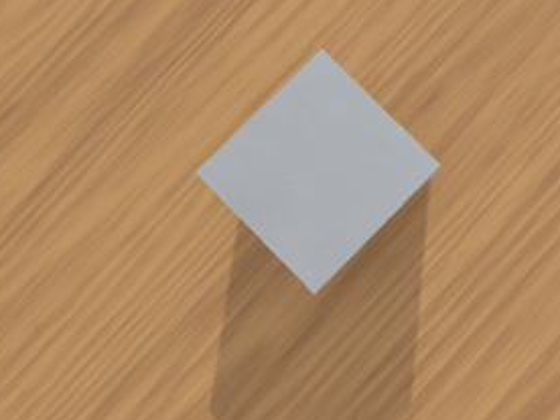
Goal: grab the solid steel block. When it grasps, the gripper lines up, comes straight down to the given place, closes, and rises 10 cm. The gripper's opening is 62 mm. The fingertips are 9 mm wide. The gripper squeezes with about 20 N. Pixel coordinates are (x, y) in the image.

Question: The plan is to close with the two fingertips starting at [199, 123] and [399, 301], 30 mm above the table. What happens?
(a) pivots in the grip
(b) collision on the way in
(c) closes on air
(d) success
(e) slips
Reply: d
